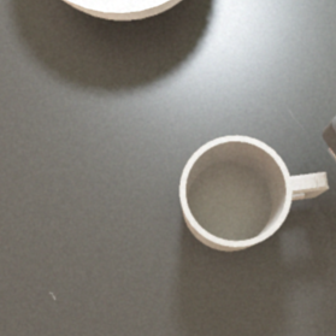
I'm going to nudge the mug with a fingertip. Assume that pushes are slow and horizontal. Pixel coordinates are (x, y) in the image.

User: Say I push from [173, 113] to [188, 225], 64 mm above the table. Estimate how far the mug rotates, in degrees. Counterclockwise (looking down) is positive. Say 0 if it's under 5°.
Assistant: 36
